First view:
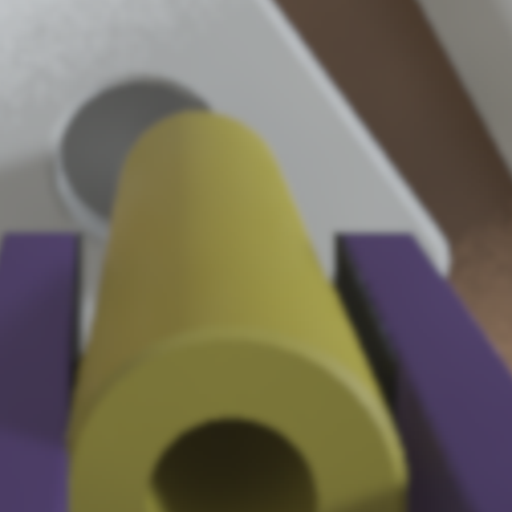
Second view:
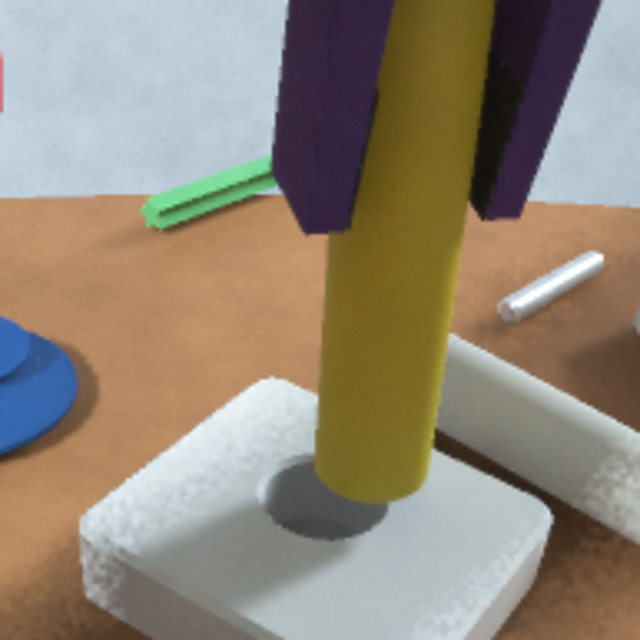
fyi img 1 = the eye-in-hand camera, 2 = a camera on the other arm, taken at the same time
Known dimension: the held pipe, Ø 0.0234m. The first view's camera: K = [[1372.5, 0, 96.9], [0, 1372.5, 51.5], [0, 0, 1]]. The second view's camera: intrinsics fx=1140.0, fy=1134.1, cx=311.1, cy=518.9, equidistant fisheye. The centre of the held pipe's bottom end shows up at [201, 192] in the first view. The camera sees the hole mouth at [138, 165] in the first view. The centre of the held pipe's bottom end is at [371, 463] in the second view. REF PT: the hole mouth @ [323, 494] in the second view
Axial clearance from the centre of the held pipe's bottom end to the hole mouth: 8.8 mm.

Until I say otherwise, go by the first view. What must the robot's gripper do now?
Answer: Tilt the held pipe's rear end 3 degrees right, pivoting on its tip. Move the held pipe 8.6 mm left and 2.5 mm toward the top of the picture. Then slide it straight in.
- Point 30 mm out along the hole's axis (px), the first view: [146, 201]
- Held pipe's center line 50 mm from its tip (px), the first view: [210, 285]
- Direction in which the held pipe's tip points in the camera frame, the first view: [0.06, -0.10, 0.99]
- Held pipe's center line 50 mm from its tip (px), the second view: [393, 253]
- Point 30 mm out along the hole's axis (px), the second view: [338, 376]
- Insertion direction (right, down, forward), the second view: [-0.09, 0.74, 0.67]
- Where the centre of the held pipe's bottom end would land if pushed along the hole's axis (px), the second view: [366, 495]
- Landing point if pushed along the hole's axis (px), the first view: [196, 182]
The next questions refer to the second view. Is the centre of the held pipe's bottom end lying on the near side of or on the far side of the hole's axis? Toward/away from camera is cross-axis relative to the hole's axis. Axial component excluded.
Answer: Far side
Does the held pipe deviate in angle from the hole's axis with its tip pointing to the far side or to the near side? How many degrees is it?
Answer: Far side, 3 degrees
